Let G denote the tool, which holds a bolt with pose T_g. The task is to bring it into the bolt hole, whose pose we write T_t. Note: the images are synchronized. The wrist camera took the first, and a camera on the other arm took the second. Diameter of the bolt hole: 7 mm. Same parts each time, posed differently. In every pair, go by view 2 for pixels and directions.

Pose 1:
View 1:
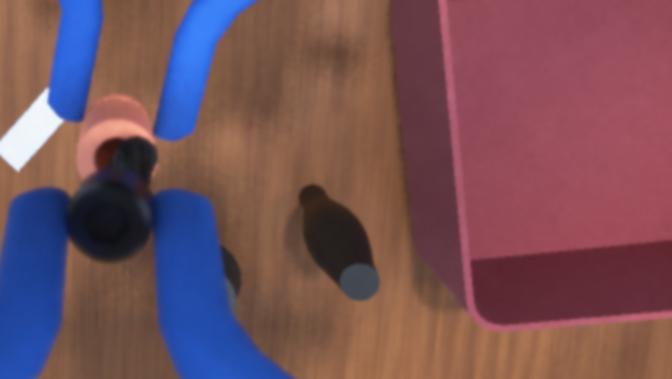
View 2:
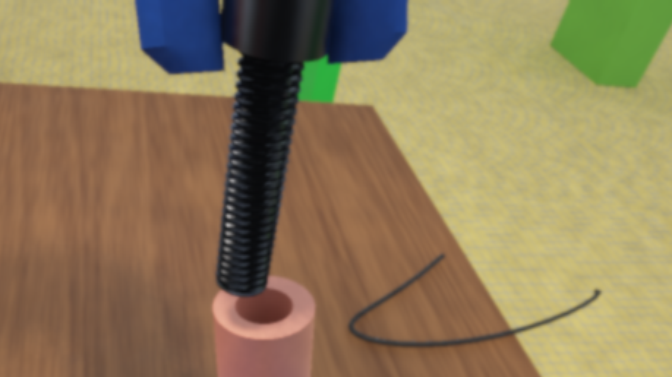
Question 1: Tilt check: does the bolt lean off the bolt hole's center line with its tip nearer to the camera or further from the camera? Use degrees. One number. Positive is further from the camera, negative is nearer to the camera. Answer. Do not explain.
-1.0
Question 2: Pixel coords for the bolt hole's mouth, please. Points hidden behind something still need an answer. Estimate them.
x=264, y=305

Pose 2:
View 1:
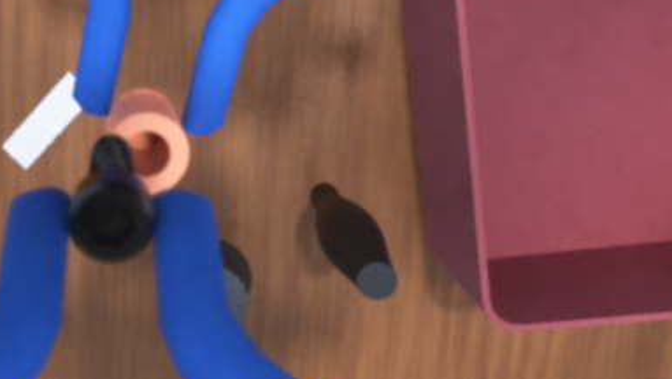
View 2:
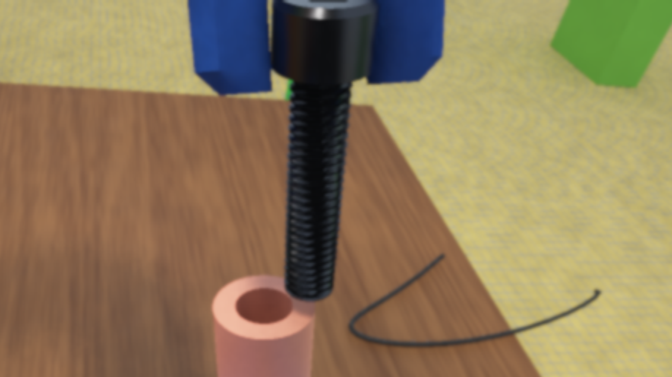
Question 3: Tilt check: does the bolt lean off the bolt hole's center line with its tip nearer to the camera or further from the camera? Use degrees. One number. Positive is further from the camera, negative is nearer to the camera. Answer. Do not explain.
0.0
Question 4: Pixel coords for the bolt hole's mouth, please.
x=264, y=305

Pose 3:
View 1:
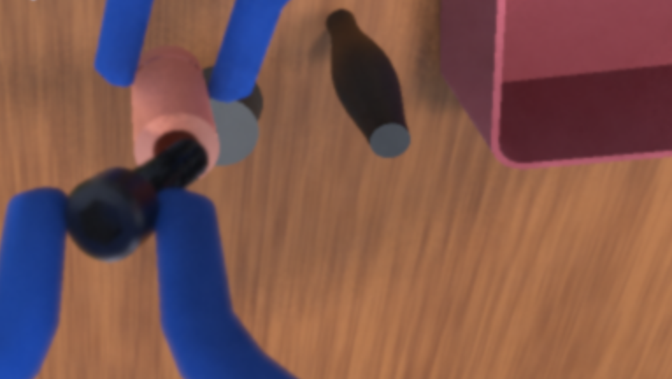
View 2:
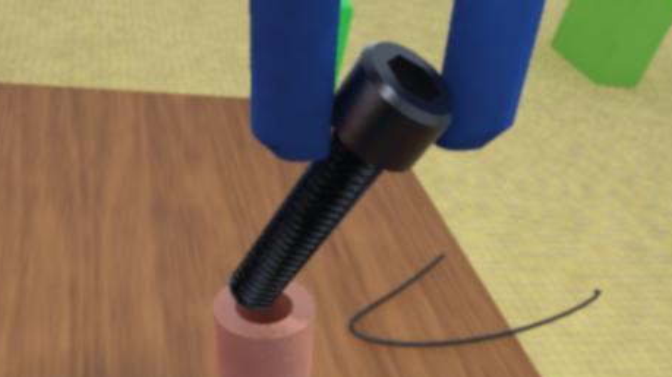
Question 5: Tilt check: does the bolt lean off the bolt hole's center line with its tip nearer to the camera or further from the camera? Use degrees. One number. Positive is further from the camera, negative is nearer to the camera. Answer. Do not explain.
14.9
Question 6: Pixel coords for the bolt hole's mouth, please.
x=264, y=305

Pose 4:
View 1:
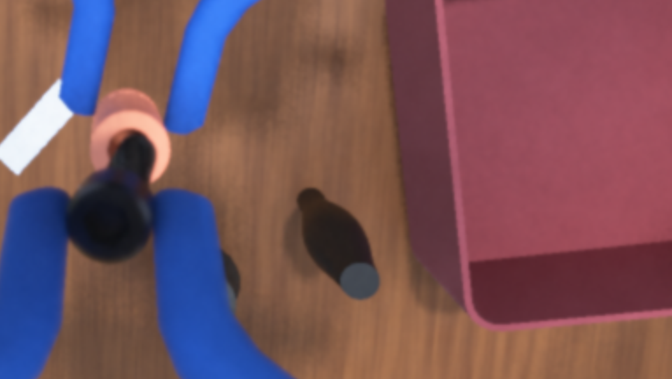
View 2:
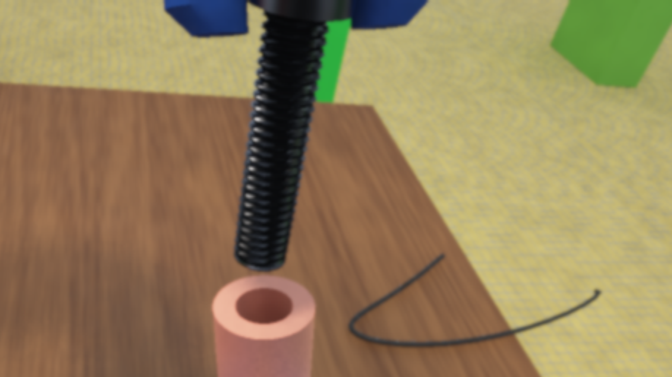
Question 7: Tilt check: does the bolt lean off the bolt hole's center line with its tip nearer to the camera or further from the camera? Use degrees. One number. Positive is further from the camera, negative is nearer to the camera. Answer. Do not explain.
-2.3
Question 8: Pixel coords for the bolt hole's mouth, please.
x=264, y=305

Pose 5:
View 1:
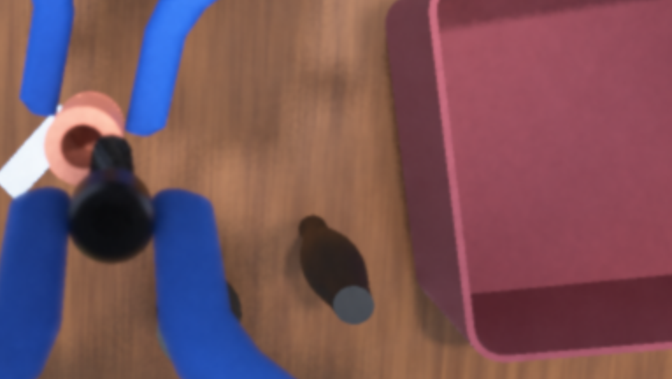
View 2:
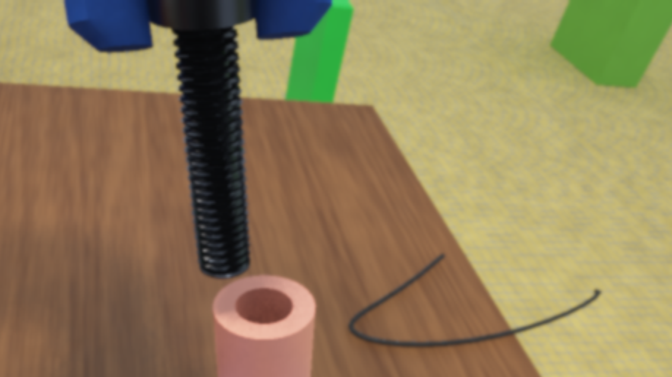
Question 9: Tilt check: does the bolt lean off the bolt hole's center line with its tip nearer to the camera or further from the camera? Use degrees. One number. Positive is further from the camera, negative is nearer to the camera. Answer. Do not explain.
-3.5
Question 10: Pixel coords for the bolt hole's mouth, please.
x=264, y=305
